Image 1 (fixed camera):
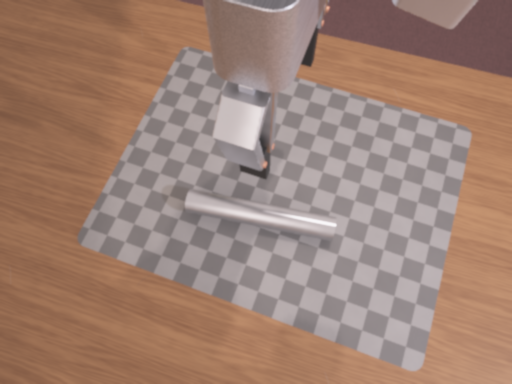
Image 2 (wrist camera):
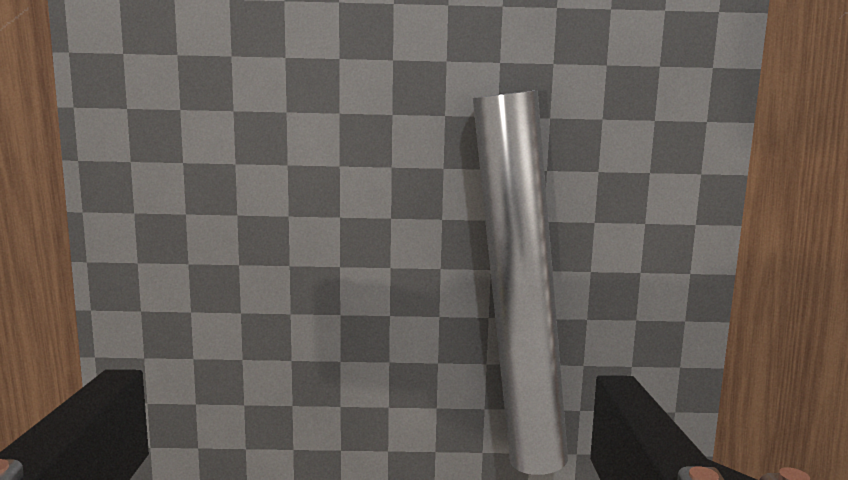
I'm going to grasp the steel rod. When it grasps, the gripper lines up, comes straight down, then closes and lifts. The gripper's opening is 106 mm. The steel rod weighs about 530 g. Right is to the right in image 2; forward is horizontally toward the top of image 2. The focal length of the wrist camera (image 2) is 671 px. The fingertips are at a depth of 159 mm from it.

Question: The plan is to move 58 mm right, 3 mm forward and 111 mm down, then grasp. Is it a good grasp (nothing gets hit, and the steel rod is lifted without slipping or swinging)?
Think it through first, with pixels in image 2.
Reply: Open fingertips: (401, 276) and (666, 280)
Their height above the table: 10 mm
Way in: clear.
The fingers overlap it by 14 mm from their tips.
Width at the pads: 25 mm
Once gripped, the pads press on it about 5° from head-on.
Weight: about 530 g
Center of mass: (522, 287), 3 mm horizontally from the middle of where it's gripped
The pads can hold that.
Answer: Yes.
